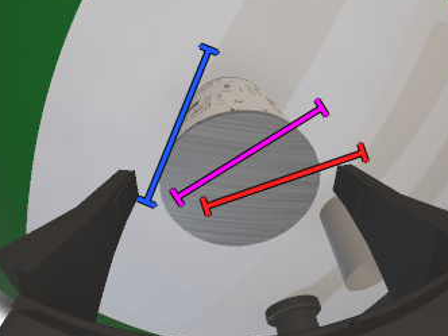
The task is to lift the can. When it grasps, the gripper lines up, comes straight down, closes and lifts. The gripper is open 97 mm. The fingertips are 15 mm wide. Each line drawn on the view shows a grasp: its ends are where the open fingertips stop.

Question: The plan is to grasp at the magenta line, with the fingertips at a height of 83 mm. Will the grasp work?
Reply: Yes.
